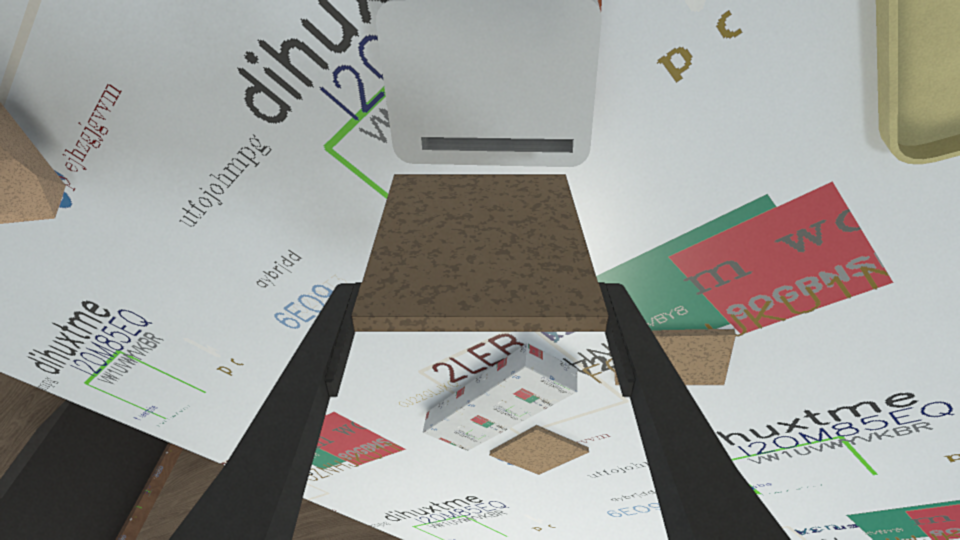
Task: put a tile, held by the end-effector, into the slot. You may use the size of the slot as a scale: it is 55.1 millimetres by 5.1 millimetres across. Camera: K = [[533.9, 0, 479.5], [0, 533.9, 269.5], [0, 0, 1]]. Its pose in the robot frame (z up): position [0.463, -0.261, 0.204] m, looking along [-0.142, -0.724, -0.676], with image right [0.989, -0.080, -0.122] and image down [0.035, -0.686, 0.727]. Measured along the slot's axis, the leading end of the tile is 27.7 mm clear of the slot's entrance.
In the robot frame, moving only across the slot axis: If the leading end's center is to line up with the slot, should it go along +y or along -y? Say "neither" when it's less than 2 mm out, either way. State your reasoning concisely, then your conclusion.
Move right ≈ 1.8 mm, along [0.95, -0.30, 0.06]
Move to the far side ≈ -1.6 mm, along [-0.31, -0.93, 0.20]
y: 1.8 × -0.3 + -1.6 × -0.93 = 0.9 mm
So: neither

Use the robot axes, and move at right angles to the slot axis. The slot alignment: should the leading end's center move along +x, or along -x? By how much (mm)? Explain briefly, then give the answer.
Move right ≈ 1.8 mm, along [0.95, -0.30, 0.06]
Move to the far side ≈ -1.6 mm, along [-0.31, -0.93, 0.20]
x: 1.8 × 0.95 + -1.6 × -0.31 = 2.2 mm
So: 2.2 mm +x

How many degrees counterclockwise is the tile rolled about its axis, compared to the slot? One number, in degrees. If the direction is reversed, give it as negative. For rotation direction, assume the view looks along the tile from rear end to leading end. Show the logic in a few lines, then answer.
Across its leading end, its midline runs from (394, 180) to (565, 180)
Matched to the slot, that would run from (395, 183) to (565, 177)
So it's rolled about 2° clockwise
So: -2

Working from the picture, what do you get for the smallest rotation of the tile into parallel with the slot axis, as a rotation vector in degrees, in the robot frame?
[-1, -7, 2]

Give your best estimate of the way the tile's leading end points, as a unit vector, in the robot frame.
[-0.14, -0.19, -0.97]

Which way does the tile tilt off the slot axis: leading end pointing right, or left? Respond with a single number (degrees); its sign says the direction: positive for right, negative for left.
-8

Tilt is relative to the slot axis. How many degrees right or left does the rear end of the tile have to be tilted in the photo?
8° left.

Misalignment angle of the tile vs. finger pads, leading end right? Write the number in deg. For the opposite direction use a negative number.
0

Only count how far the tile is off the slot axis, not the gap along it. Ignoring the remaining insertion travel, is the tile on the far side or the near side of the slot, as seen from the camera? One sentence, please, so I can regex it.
It is on the far side.

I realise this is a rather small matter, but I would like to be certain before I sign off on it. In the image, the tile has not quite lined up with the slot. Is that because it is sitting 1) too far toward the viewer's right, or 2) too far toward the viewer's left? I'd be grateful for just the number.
2
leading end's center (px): (480, 180)
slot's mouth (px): (496, 144)
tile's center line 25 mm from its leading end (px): (480, 220)
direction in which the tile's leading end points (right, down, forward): [0.00, -0.58, 0.81]
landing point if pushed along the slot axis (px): (490, 147)
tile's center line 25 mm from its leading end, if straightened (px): (468, 218)
